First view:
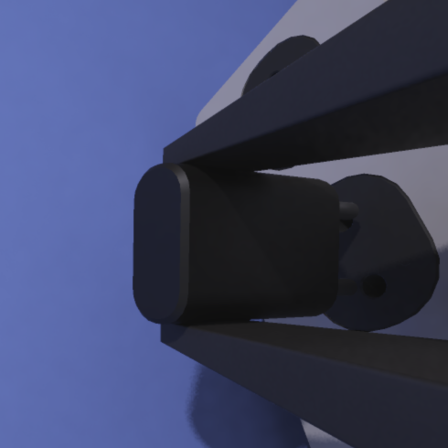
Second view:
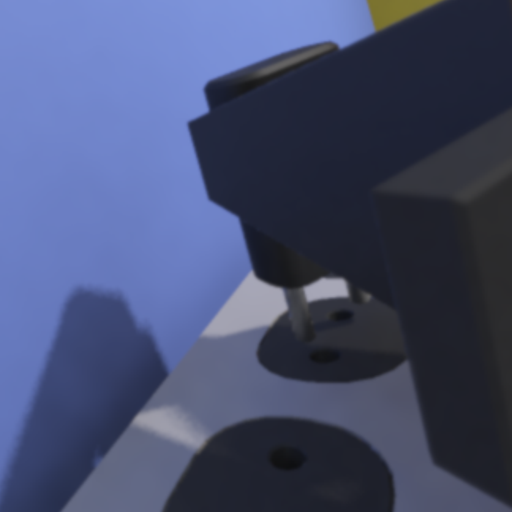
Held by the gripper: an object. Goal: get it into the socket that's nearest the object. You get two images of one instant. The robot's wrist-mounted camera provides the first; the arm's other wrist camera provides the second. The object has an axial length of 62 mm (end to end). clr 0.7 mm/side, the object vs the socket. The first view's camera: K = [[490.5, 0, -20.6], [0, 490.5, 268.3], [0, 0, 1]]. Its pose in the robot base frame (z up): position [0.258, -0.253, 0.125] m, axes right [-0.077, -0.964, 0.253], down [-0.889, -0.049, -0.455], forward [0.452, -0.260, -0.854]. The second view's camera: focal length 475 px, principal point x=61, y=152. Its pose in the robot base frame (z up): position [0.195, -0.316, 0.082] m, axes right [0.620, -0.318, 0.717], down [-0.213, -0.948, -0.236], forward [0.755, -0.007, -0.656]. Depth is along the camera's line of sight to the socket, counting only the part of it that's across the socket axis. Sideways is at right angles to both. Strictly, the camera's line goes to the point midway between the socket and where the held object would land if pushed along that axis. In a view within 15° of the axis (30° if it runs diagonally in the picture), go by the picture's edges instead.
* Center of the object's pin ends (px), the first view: x=349, y=249
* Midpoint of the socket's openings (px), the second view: x=332, y=333
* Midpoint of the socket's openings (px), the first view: x=356, y=252
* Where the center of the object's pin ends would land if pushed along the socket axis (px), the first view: x=361, y=250
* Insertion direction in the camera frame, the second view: [0.32, 0.95, 0.01]
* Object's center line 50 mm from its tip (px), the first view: x=200, y=245
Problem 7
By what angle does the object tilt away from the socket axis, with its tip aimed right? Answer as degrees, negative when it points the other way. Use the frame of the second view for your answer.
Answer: -4
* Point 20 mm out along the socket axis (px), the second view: x=306, y=253
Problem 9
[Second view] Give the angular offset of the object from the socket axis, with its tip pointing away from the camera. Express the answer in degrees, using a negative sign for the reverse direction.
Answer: 7
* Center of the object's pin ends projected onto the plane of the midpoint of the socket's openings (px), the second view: x=338, y=334
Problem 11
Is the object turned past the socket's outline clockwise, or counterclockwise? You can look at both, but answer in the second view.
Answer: clockwise
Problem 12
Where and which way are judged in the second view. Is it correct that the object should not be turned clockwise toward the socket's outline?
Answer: Yes
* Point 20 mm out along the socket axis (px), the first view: x=293, y=247
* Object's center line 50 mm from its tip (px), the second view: x=282, y=114
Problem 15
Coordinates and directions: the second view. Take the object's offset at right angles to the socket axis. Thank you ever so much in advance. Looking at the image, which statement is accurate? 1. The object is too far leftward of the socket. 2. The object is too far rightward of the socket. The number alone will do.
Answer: 2
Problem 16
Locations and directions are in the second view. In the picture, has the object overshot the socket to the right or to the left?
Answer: It has overshot to the right.
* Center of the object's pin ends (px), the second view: x=333, y=318
